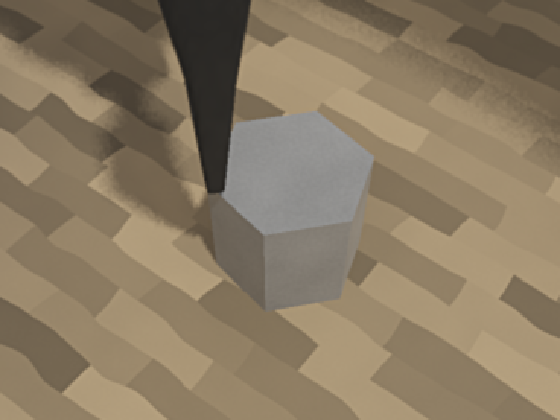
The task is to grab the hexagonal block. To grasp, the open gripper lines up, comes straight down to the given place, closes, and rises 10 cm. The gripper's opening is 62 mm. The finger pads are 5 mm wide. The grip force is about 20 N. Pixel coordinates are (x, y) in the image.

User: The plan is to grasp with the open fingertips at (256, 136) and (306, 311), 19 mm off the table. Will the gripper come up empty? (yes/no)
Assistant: no
